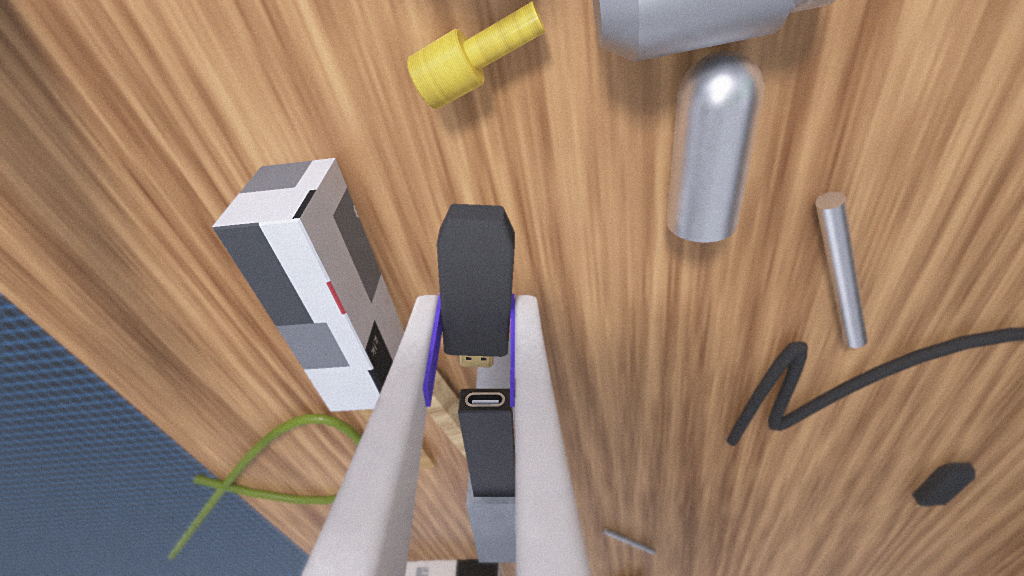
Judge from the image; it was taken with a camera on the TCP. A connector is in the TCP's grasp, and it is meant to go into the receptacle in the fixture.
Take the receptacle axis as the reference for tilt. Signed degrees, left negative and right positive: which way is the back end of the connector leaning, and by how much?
+5°

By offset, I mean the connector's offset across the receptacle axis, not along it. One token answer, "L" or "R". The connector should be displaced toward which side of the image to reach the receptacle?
R

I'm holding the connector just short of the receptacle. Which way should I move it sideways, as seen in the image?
Right.

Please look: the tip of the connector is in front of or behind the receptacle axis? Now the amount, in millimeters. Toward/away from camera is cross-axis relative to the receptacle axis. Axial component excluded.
behind, 5.0 mm

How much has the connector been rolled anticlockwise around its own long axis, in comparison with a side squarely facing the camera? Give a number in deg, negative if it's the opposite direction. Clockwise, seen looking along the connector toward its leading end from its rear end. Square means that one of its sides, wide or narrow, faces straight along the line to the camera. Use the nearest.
-3

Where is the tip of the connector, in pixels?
(476, 363)

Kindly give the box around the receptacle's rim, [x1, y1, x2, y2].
[467, 394, 502, 404]

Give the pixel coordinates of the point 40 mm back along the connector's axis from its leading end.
(476, 230)

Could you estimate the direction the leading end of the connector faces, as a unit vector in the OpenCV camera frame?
[-0.05, 0.74, 0.67]

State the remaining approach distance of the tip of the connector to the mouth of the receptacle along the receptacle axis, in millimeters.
8.3 mm

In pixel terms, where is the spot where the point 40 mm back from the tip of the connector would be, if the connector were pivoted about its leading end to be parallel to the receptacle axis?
(459, 230)

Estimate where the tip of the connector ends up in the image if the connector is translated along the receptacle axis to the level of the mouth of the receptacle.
(479, 384)
